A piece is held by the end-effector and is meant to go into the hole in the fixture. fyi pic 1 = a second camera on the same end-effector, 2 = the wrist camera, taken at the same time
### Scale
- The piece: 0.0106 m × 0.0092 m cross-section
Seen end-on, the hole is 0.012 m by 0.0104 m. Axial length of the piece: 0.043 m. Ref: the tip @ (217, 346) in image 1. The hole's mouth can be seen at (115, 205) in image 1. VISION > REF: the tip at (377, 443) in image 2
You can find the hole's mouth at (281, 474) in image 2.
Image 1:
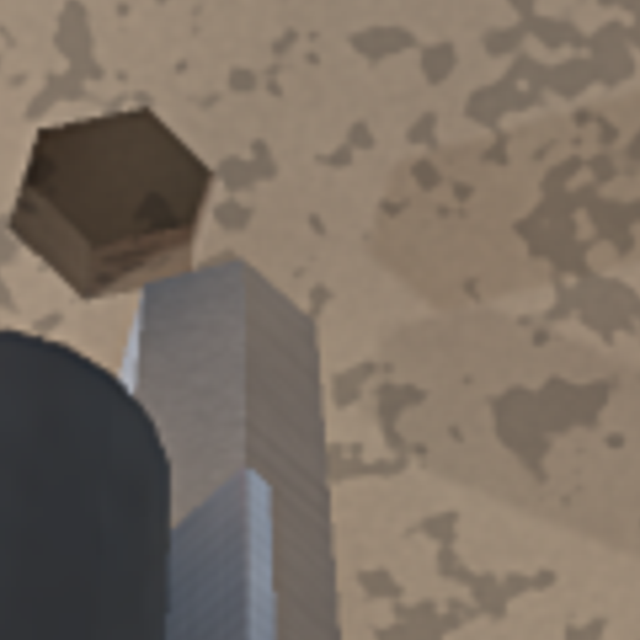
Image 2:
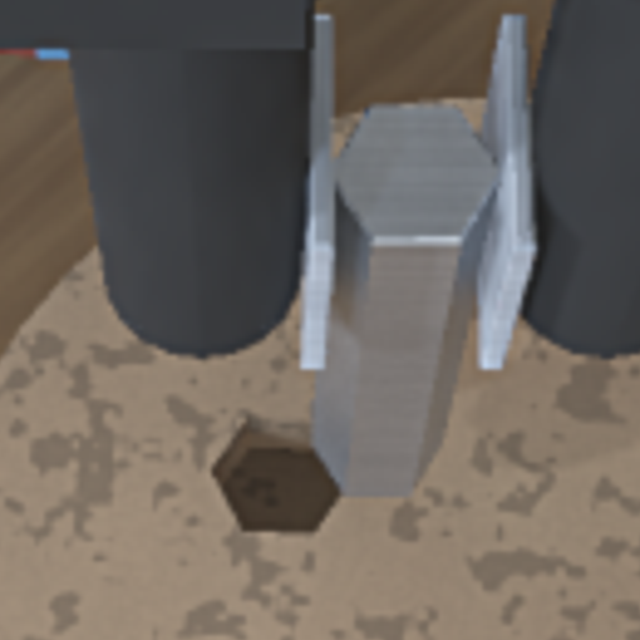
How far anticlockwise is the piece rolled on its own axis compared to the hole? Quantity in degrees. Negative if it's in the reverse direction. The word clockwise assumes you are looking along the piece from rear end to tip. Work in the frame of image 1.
3
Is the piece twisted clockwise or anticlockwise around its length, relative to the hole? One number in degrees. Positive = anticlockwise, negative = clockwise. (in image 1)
3
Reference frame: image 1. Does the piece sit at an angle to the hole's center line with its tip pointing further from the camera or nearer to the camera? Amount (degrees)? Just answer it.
0°
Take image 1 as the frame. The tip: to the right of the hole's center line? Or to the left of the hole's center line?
right
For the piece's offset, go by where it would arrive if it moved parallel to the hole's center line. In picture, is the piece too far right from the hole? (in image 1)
Yes
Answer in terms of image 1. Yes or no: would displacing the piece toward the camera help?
Yes
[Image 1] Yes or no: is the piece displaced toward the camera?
No
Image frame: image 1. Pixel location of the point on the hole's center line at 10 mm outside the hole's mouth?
(105, 286)
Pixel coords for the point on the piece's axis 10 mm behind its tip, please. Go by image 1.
(216, 442)
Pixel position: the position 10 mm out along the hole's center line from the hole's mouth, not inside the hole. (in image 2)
(283, 427)
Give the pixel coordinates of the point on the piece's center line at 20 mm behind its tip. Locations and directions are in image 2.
(392, 337)
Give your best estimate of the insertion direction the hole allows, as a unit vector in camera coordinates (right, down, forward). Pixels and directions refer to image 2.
[0.00, 0.27, 0.96]
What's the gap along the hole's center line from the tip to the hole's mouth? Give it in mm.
6.3 mm
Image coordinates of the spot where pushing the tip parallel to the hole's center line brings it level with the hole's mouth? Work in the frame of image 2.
(372, 472)
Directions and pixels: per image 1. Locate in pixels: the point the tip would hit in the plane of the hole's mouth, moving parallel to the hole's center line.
(218, 293)
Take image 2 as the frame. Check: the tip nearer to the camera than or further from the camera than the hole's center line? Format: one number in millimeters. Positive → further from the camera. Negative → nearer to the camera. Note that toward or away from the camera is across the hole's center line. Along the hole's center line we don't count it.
0.9
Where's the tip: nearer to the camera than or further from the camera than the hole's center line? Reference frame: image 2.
further
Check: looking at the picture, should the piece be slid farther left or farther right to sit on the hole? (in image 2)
Farther left
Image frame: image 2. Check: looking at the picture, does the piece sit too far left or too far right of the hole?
Too far right
